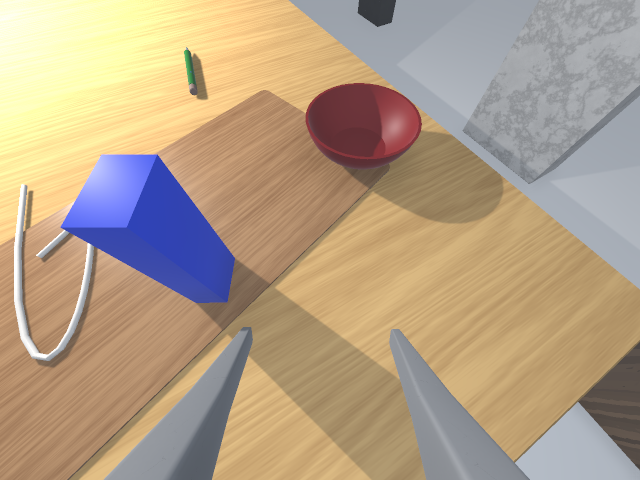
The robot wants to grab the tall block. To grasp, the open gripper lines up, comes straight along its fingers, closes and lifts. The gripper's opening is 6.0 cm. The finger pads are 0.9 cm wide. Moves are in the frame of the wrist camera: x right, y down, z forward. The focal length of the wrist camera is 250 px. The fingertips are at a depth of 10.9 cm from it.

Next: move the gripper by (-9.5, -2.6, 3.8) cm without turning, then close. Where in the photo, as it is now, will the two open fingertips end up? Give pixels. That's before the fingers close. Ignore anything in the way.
(109, 264) and (210, 266)

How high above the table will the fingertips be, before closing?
7.6 cm

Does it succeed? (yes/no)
yes

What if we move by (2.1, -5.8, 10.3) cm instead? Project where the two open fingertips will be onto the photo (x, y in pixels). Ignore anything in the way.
(309, 219) and (380, 220)

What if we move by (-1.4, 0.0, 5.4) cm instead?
(253, 302) and (345, 303)
